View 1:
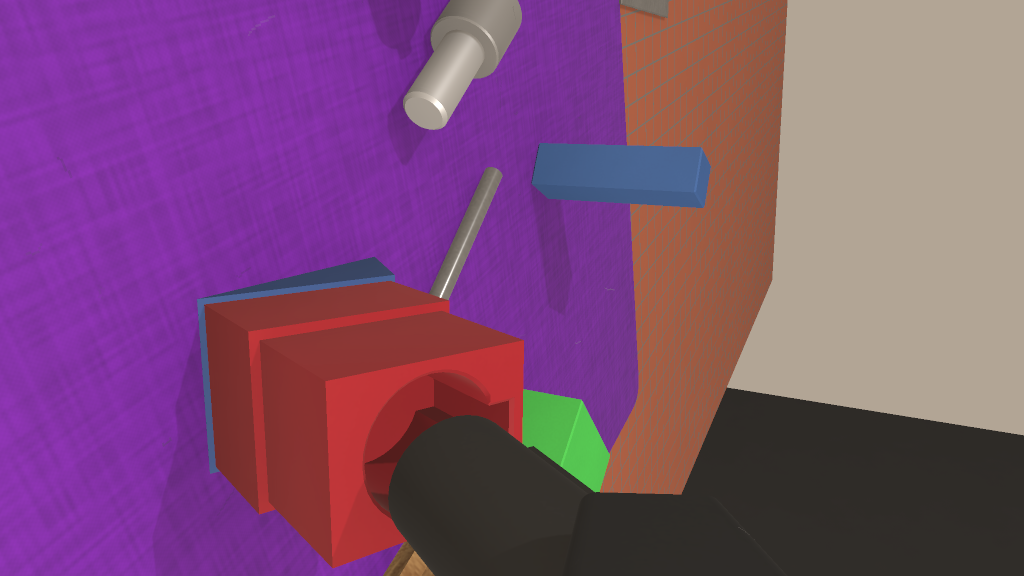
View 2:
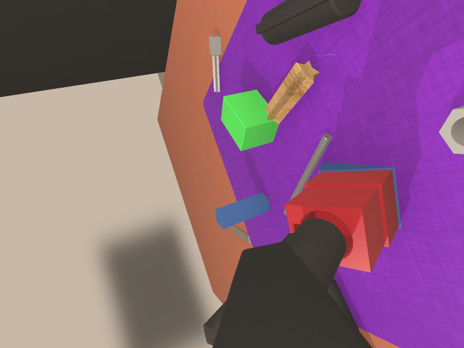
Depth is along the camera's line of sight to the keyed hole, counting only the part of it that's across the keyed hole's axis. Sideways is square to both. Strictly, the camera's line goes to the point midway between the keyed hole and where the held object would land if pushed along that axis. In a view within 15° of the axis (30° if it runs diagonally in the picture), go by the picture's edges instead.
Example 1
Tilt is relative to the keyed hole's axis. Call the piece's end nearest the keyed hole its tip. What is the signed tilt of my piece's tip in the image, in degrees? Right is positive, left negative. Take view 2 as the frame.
-3.2°
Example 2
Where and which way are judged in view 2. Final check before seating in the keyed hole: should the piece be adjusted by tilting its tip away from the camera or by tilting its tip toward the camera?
It should be adjusted by tilting its tip 6.7° toward the camera.
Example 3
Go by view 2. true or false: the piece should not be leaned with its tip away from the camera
true
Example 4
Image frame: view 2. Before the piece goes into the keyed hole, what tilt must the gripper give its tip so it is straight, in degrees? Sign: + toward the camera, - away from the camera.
+6.7°
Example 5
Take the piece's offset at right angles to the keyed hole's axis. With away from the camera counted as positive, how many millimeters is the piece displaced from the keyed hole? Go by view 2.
-3 mm
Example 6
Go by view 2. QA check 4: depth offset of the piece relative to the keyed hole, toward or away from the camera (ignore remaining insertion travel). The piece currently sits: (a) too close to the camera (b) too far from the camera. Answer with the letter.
a
